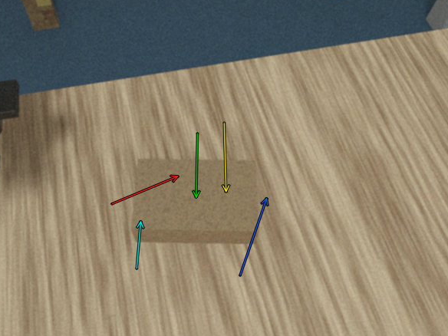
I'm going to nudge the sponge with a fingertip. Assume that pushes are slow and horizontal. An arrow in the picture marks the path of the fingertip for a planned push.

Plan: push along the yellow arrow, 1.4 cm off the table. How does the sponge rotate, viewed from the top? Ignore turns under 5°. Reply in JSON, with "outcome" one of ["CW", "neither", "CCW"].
{"outcome": "CW"}
